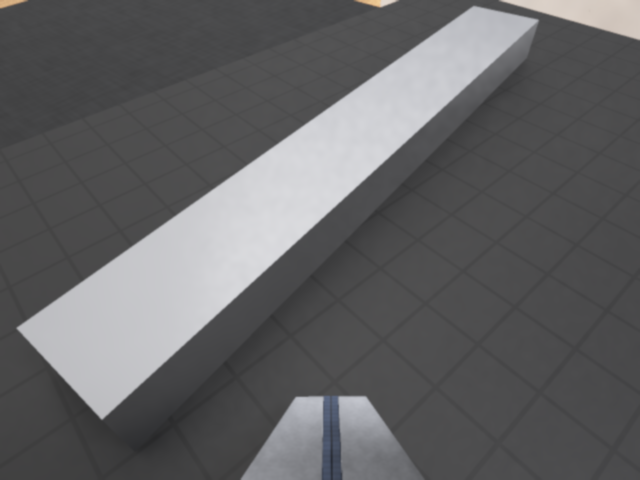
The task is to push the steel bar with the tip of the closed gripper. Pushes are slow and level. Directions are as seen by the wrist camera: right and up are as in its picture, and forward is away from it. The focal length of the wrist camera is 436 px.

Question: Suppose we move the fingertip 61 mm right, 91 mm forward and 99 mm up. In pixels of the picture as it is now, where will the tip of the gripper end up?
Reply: (460, 109)

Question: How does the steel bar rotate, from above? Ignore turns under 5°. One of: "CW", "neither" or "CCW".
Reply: neither
